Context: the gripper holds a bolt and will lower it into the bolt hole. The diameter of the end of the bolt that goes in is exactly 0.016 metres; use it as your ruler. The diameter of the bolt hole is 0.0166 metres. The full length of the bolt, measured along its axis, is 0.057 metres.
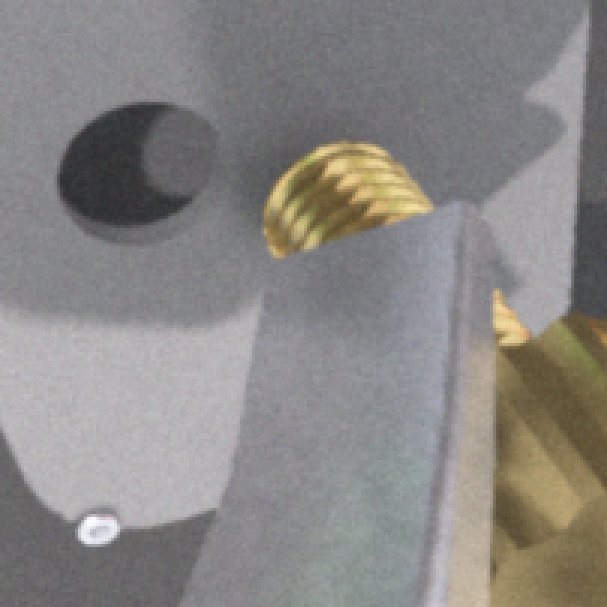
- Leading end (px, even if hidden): [333, 205]
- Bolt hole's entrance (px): [145, 177]
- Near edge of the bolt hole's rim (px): [105, 112]
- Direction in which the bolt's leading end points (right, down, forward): [-0.45, -0.67, 0.59]
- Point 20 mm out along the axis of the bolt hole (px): [203, 307]
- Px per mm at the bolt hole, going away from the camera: 8.7
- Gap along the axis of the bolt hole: 4.0 mm
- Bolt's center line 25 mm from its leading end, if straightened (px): [428, 365]
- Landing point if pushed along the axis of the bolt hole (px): [319, 183]
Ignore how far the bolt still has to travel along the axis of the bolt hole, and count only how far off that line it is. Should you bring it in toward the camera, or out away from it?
In toward the camera
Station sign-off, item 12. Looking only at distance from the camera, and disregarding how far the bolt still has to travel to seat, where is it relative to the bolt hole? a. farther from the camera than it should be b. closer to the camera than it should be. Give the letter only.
a
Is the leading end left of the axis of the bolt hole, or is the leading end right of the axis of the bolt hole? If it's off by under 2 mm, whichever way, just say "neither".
Right
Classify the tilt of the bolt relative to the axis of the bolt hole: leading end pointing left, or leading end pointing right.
Left
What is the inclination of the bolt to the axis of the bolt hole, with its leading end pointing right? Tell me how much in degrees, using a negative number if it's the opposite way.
-3
